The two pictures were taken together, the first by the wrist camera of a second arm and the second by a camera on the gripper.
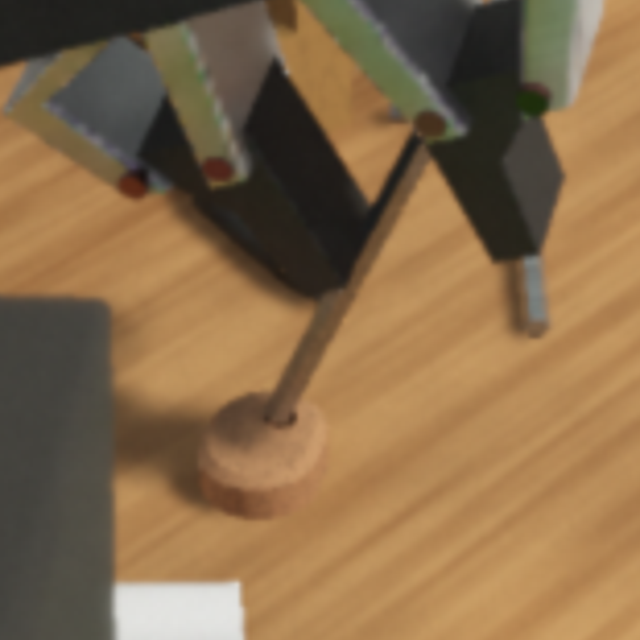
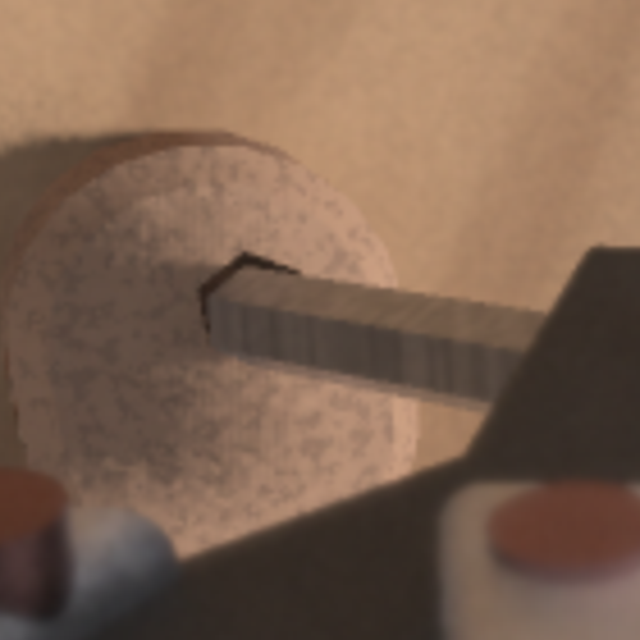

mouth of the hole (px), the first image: [281, 418]
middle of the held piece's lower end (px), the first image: [276, 413]
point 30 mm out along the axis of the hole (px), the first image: [272, 268]
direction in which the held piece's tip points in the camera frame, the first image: [-0.37, 0.62, 0.69]
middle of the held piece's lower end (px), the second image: [244, 316]
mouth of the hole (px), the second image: [254, 308]
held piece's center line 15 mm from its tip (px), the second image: [427, 348]
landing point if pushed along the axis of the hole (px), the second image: [241, 312]
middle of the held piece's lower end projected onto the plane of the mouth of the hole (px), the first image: [277, 417]
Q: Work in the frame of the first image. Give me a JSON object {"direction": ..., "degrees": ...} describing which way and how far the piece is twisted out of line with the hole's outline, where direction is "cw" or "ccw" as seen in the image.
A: {"direction": "cw", "degrees": 6}
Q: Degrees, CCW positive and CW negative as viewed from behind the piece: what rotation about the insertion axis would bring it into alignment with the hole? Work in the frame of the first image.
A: 6°
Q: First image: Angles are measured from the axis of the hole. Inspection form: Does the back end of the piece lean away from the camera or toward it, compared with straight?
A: The back end leans 7° toward the camera.
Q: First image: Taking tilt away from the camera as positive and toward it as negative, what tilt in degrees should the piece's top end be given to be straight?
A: +7°
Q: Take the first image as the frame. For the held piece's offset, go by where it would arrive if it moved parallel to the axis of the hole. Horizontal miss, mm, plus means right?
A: -1 mm
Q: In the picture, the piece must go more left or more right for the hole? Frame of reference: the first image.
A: More right
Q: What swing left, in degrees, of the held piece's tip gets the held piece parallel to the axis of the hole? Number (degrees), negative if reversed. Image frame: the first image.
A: -23
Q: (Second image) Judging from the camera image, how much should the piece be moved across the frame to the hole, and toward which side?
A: 1 mm toward the right
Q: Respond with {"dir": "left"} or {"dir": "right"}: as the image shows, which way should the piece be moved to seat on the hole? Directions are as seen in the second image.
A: {"dir": "right"}
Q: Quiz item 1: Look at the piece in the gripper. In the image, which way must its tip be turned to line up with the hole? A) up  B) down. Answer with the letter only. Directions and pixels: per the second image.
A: A
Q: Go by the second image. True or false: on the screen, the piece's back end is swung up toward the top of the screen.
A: True
